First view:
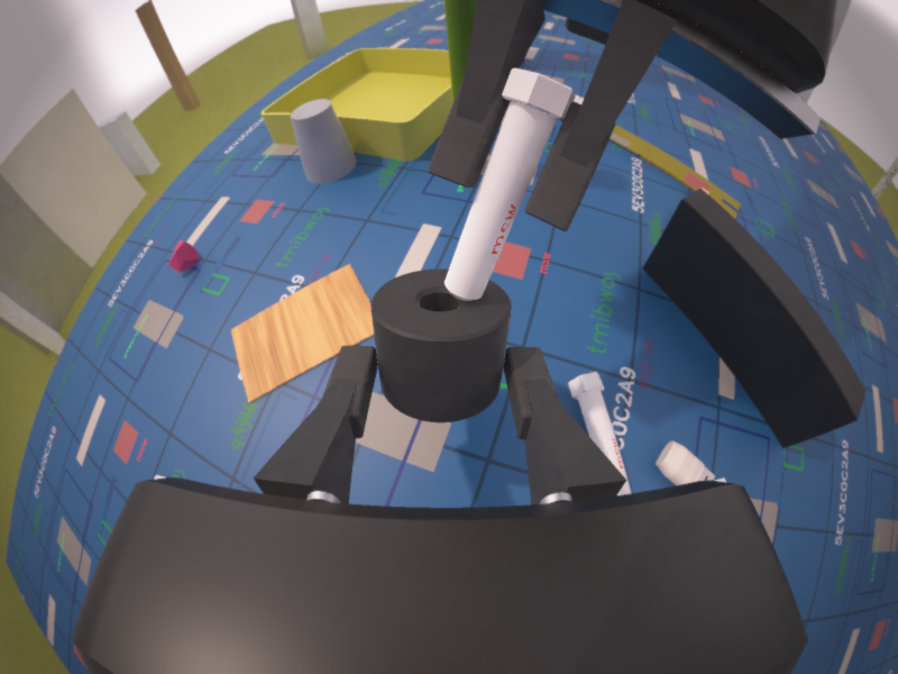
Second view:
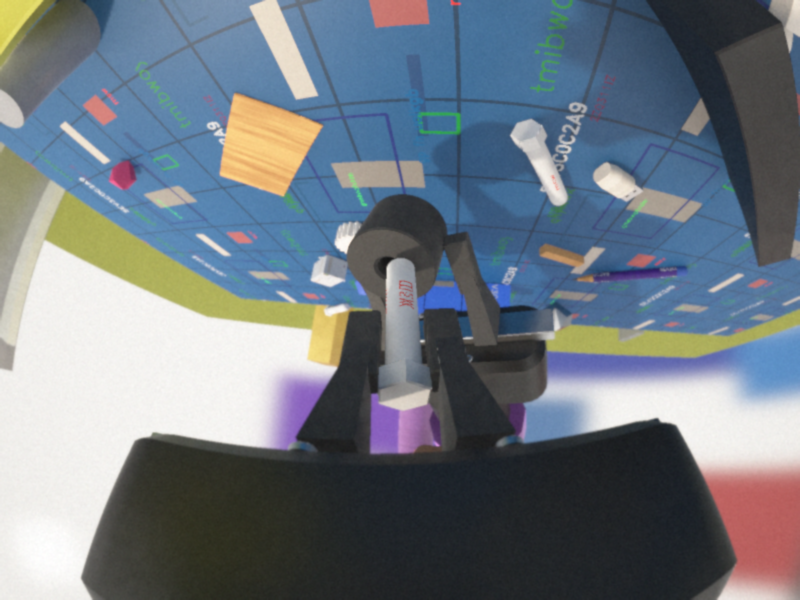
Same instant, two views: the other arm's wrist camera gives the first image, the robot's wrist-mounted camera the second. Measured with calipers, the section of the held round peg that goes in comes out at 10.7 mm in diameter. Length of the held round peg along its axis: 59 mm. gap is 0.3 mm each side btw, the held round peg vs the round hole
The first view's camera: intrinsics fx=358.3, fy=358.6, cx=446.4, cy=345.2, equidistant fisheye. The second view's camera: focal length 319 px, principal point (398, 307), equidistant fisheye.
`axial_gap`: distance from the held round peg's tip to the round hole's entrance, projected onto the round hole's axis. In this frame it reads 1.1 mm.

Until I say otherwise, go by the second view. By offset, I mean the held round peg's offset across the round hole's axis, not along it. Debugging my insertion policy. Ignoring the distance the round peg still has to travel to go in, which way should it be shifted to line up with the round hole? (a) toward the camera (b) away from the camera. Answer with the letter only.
b
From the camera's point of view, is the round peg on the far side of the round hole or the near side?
The near side
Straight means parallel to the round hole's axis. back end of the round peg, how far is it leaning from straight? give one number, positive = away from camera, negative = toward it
-10°
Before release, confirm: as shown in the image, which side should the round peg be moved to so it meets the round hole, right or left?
Left
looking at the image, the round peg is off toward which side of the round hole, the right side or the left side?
the right side
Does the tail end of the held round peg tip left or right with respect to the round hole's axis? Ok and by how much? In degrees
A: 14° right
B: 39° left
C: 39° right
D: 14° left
A
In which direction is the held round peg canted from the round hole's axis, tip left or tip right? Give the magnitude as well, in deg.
left, 14°
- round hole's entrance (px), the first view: (440, 298)
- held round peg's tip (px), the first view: (461, 293)
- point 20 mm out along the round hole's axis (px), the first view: (440, 227)
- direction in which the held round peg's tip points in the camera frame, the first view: [-0.30, 0.74, 0.60]
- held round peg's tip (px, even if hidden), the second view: (400, 267)
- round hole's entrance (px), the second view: (389, 269)
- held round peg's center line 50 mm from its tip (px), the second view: (403, 371)
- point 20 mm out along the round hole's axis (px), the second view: (374, 303)
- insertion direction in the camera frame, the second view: [0.26, -0.71, 0.65]
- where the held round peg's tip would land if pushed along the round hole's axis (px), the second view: (401, 265)
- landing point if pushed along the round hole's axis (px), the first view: (461, 296)
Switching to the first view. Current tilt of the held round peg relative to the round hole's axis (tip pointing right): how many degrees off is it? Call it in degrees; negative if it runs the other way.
-16
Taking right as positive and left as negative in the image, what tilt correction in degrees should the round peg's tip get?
16°
